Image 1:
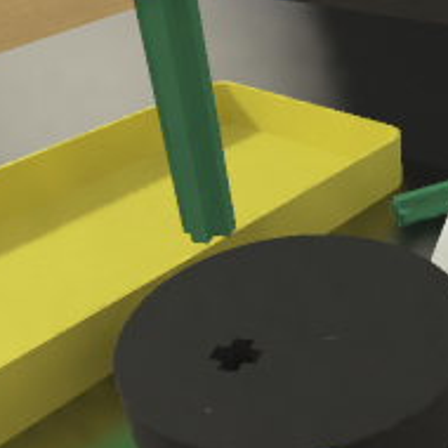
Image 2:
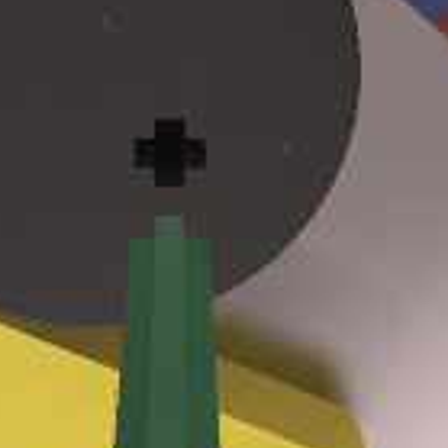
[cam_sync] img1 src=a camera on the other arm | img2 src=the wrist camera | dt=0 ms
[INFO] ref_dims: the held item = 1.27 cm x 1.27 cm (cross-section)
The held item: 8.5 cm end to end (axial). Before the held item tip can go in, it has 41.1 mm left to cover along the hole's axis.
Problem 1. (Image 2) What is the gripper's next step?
It's lined up and straight, so push it straight in.
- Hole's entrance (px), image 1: [236, 354]
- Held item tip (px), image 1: [210, 232]
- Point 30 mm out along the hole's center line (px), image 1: [218, 267]
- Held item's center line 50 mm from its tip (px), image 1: [173, 39]
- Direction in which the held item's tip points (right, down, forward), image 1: [0.02, 0.83, 0.56]
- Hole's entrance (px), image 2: [169, 153]
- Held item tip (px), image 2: [170, 248]
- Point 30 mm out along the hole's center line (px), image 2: [169, 218]
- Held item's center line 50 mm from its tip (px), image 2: [167, 428]
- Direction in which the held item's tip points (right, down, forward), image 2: [-0.01, -0.44, 0.90]
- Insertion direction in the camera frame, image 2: [-0.01, -0.44, 0.90]
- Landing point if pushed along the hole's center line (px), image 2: [170, 155]
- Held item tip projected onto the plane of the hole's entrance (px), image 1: [234, 354]
